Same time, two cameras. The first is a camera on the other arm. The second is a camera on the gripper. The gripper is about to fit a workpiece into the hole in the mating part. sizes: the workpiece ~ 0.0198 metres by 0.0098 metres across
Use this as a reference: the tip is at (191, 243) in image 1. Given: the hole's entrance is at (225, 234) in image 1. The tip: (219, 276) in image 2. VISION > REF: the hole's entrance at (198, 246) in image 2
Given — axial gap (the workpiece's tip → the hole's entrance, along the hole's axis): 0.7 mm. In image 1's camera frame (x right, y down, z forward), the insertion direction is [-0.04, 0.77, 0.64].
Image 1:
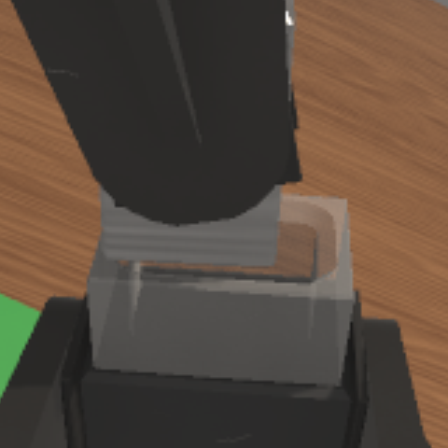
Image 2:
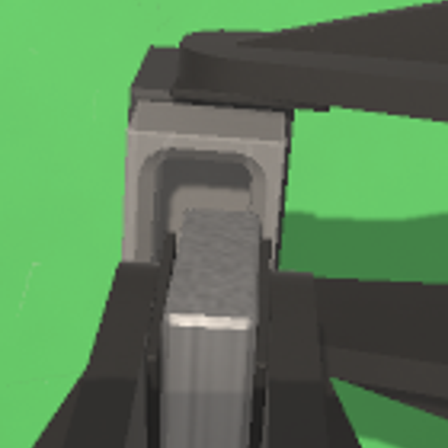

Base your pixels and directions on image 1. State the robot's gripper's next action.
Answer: Move the workpiece 4.1 mm right and 2.8 mm to the far side. Then guide it straight in.
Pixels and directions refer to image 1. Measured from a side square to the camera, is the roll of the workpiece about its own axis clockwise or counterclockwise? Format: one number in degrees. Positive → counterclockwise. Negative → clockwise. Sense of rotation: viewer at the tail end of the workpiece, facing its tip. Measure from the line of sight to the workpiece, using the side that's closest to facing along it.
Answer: -3.4
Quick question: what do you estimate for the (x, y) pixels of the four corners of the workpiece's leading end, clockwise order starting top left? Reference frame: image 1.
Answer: (119, 219), (268, 226), (267, 268), (110, 260)
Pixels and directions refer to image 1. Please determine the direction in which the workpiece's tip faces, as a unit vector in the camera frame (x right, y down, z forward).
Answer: [-0.04, 0.77, 0.64]
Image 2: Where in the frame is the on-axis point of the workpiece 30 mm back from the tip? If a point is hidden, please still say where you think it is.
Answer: (206, 396)
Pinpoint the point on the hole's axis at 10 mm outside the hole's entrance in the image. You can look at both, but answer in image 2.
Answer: (193, 278)
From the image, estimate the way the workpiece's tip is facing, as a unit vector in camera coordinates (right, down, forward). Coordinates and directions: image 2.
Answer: [0.03, -0.39, 0.92]
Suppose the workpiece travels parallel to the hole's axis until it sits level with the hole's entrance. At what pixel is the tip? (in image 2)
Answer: (219, 274)
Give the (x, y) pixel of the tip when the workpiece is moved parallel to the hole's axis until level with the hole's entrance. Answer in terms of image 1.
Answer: (191, 248)
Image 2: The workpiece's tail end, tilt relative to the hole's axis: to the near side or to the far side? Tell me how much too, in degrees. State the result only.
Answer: far side, 0.2 degrees
